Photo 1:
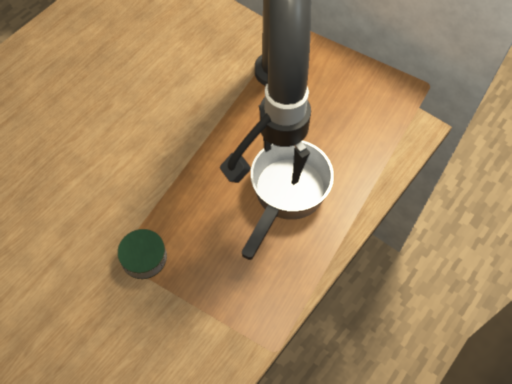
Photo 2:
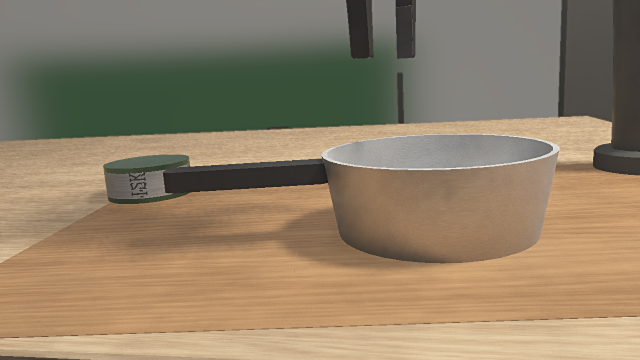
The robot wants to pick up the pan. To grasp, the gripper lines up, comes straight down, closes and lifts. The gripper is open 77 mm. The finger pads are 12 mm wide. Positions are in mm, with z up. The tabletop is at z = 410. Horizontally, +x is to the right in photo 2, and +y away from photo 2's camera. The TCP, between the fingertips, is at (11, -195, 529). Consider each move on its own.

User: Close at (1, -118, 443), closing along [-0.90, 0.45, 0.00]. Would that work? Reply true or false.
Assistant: false

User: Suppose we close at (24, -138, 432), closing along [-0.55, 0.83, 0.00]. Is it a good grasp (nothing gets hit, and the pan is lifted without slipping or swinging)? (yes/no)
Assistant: no

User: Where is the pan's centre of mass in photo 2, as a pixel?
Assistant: (426, 200)

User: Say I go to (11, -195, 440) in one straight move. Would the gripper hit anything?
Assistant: No

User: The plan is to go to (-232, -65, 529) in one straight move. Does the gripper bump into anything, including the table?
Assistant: No
